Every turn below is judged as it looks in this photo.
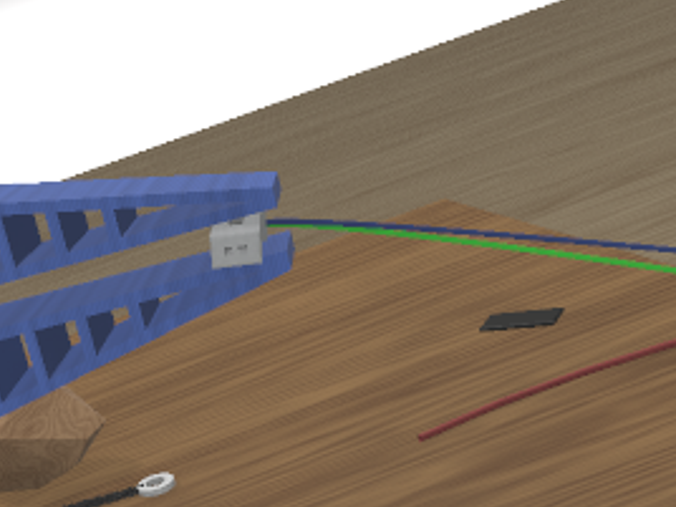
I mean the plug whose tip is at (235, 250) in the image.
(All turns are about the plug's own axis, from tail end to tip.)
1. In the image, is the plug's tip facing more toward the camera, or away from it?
Toward
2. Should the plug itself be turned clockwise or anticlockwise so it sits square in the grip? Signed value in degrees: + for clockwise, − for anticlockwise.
-8.4
